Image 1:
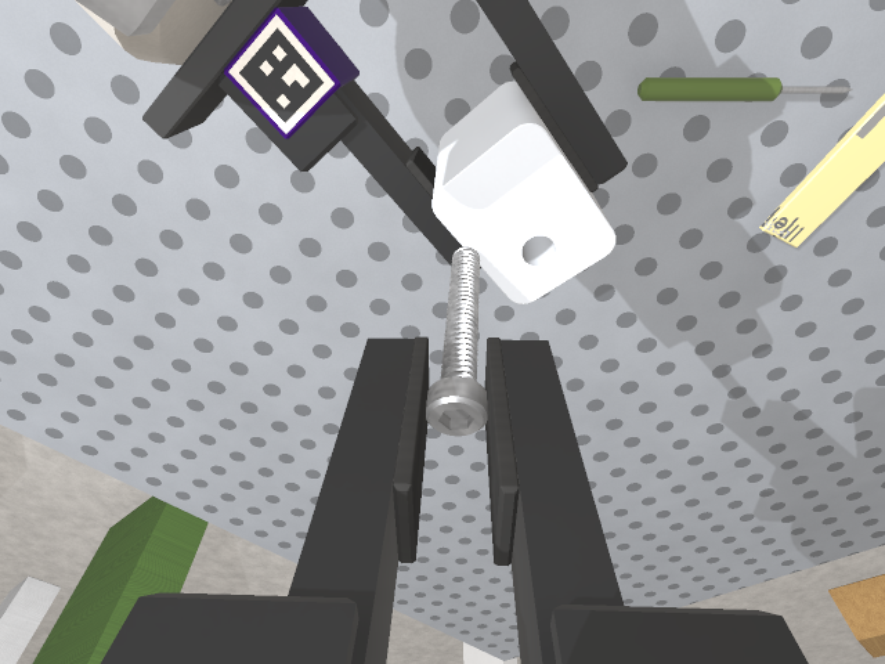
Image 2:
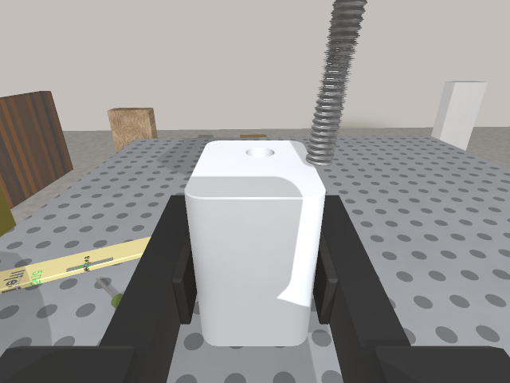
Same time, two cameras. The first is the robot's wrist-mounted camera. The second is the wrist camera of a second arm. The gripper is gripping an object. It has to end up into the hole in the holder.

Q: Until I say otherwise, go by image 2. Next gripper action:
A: Swing the object's tail end 5.0° to the left and 3.7° toward the viewer, pivoting on its tip. Move the object 13.5 mm to the left and 7.1 mm away from the viewer. Then guide it straight in.
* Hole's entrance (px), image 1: [538, 251]
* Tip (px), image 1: [466, 258]
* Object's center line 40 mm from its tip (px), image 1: [456, 405]
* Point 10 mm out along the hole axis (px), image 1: [545, 275]
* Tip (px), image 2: [318, 162]
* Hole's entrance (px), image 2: [260, 152]
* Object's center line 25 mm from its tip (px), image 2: [344, 31]
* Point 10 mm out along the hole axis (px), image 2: [260, 110]
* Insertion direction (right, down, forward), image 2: [0.00, 0.89, 0.46]
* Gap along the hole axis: 0.8 mm
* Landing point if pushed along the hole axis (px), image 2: [318, 165]
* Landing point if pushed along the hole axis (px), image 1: [466, 256]
